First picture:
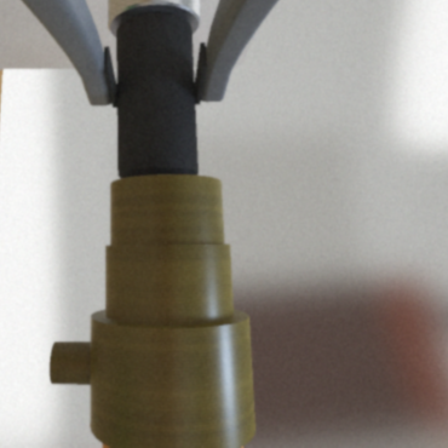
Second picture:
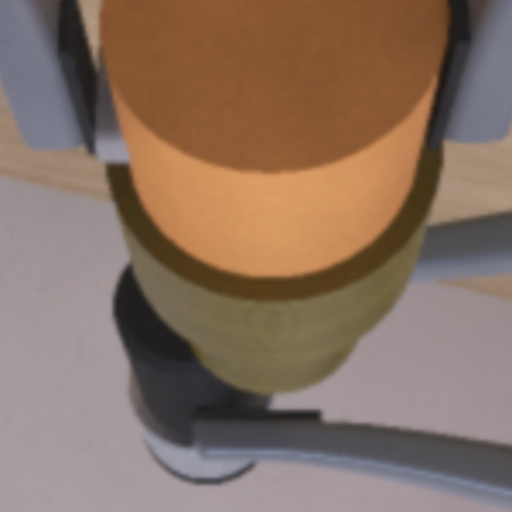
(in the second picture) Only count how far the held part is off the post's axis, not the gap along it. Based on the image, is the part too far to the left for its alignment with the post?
No
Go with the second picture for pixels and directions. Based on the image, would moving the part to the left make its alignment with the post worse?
No
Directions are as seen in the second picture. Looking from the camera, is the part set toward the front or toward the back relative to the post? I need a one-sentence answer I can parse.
It is set toward the front.
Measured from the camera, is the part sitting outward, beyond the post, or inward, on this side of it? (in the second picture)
Inward
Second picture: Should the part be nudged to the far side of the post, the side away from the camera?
Yes
